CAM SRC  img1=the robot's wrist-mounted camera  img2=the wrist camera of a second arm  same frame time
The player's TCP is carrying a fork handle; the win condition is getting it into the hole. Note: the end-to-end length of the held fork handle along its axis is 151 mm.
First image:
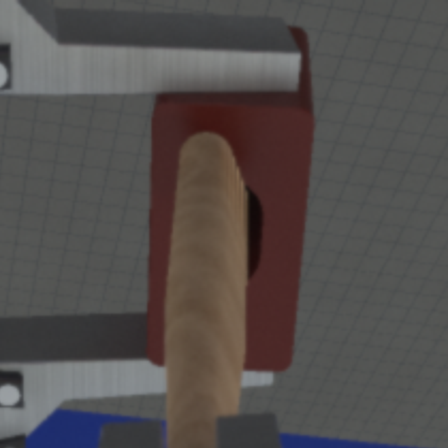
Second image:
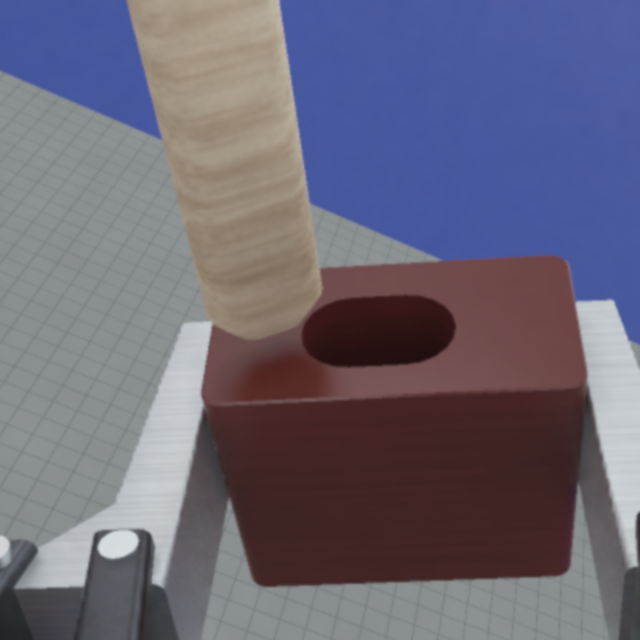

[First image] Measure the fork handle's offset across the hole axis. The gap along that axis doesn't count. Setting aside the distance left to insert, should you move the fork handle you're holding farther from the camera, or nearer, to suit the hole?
Farther
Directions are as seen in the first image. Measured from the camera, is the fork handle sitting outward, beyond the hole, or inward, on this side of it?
Inward
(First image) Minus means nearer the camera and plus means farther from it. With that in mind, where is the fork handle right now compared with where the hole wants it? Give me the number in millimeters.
-14.5 mm
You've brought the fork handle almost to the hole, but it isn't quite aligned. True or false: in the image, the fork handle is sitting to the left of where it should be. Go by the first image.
True
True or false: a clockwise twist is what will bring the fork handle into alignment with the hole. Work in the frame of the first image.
True
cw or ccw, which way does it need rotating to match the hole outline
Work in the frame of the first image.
cw
